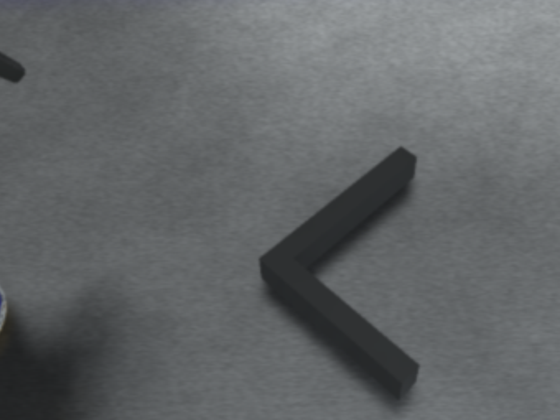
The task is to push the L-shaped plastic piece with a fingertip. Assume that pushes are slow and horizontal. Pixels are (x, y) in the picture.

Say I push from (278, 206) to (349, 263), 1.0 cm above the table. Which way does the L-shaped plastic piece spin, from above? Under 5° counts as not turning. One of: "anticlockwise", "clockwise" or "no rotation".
no rotation
